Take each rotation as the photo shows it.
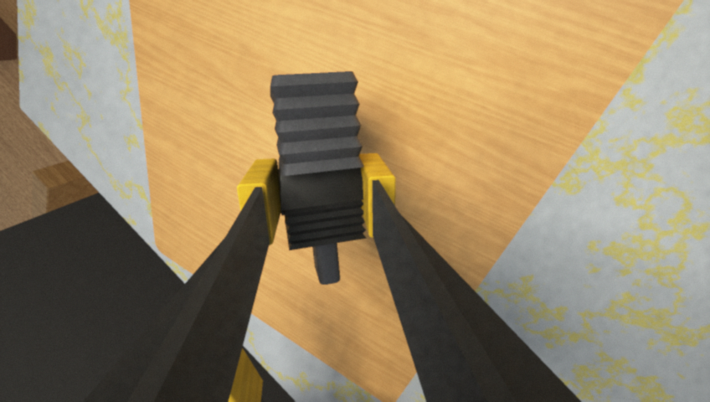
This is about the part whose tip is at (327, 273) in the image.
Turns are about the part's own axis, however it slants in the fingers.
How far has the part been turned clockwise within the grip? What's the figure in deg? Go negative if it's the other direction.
-8.0
